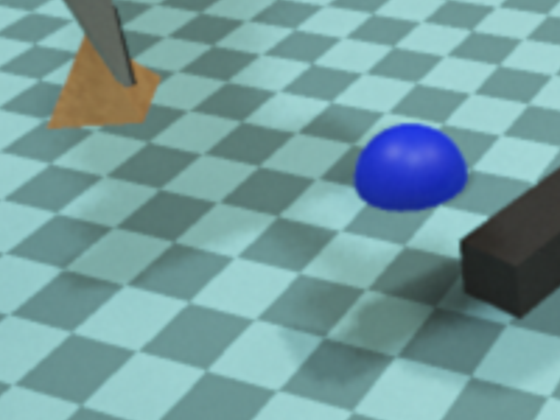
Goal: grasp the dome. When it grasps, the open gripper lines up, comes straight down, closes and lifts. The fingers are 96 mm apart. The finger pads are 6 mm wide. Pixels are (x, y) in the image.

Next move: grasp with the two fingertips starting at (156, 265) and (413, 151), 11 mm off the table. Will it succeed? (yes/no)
no
